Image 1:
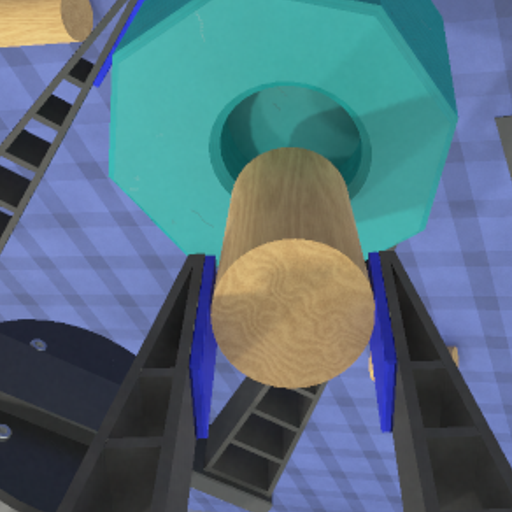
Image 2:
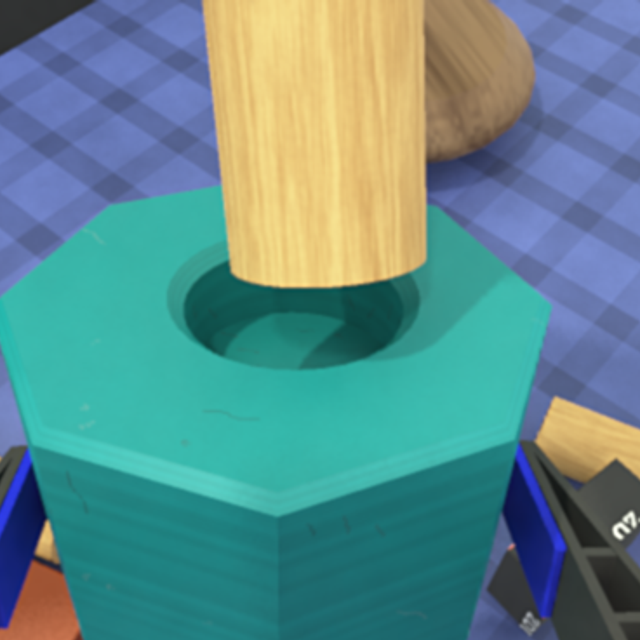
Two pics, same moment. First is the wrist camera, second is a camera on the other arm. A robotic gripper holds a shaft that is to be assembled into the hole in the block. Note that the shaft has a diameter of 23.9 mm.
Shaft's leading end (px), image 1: (290, 203)
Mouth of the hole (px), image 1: (290, 154)
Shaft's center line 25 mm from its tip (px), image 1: (291, 248)
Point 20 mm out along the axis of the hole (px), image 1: (281, 211)
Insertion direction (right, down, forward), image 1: [0.02, -0.57, 0.82]
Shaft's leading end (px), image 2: (328, 260)
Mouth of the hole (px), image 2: (294, 292)
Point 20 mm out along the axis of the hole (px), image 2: (295, 148)
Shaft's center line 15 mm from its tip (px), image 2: (320, 132)
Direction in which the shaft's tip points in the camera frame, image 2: [0.06, 0.91, 0.41]
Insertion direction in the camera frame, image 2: [-0.03, 0.75, 0.66]
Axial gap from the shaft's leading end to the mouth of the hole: 8.1 mm
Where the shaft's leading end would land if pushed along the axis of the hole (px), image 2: (326, 315)
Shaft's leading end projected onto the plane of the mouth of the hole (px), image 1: (293, 181)
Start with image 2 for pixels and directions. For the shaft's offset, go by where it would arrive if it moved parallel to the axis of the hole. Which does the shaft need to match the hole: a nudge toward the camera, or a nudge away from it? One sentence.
It needs a nudge away from the camera.
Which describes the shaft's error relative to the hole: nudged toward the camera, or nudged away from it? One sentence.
It's nudged toward the camera.
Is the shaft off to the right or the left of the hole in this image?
The right
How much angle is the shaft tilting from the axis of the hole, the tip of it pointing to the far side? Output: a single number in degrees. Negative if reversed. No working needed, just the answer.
-17
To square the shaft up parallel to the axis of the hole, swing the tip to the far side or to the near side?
Far side
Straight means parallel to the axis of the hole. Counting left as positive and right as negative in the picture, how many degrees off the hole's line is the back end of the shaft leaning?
5°
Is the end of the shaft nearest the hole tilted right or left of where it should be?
right
